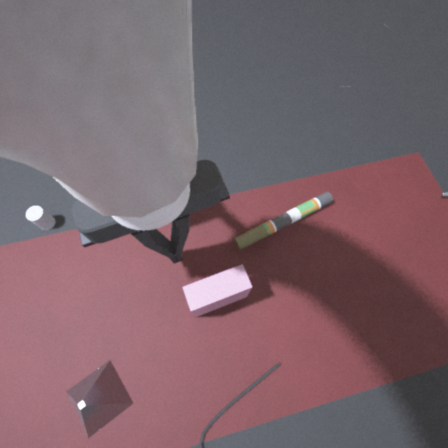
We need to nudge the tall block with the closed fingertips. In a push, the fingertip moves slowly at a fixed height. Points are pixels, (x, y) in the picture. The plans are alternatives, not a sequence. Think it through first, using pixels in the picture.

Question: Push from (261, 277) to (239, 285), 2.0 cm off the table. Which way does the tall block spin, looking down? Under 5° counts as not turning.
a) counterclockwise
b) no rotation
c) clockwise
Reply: Center of mass: (217, 292)
The line of the push goes through the center of mass.
That leaves almost no lever to turn it.
Answer: b

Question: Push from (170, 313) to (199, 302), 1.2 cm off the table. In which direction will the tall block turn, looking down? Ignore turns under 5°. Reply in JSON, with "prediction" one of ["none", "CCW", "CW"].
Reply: Center of mass: (217, 292)
The line of the push goes through the center of mass.
That leaves almost no lever to turn it.
Answer: {"prediction": "none"}

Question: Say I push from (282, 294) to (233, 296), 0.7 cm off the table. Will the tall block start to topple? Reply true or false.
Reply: Center of mass: (217, 292)
The push is 0.7 cm up, and the edge of the base is 3.0 cm past the center of mass.
Tipping takes table friction over about 4.3, and most tables have less.
Answer: false

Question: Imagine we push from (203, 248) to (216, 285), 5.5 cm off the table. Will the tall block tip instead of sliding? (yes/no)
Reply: Center of mass: (217, 292)
The push is 5.5 cm up, and the edge of the base is 1.2 cm past the center of mass.
Tipping takes table friction over about 0.2, and most tables have more.
Answer: yes

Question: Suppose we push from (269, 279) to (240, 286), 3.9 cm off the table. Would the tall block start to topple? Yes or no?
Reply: Center of mass: (217, 292)
The push is 3.9 cm up, and the edge of the base is 3.2 cm past the center of mass.
Tipping takes table friction over about 0.8, and most tables have less.
Answer: No

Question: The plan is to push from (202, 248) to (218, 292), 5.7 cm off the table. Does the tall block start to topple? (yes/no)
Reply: Center of mass: (217, 292)
The push is 5.7 cm up, and the edge of the base is 1.2 cm past the center of mass.
Tipping takes table friction over about 0.2, and most tables have more.
Answer: yes
